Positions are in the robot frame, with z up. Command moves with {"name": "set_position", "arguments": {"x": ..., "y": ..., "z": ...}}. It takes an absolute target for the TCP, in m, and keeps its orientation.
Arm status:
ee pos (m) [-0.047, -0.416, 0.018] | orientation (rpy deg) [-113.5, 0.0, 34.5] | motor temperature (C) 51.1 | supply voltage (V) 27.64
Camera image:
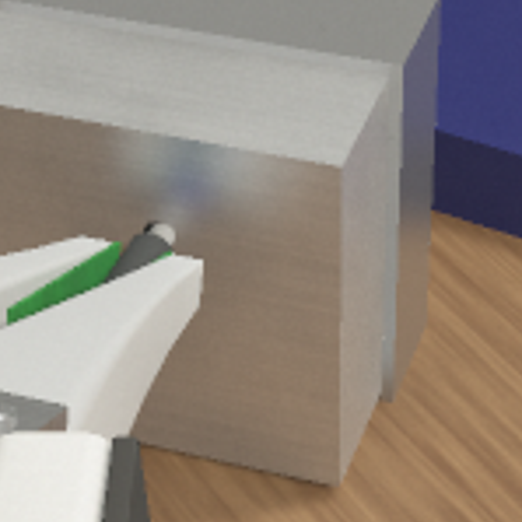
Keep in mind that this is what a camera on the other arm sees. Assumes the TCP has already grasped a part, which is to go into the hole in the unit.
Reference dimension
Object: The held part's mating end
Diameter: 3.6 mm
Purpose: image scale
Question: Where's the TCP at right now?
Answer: [-0.047, -0.416, 0.018]
